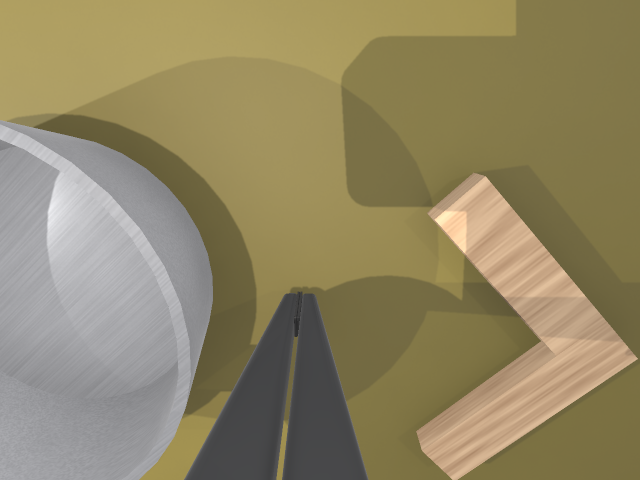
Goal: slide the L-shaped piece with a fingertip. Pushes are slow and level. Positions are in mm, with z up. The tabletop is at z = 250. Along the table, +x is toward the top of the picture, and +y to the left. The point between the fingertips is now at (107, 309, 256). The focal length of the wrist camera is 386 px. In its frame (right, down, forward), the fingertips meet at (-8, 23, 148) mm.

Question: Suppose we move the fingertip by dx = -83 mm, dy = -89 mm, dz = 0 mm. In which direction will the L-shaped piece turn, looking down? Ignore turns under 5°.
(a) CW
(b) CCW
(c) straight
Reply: b
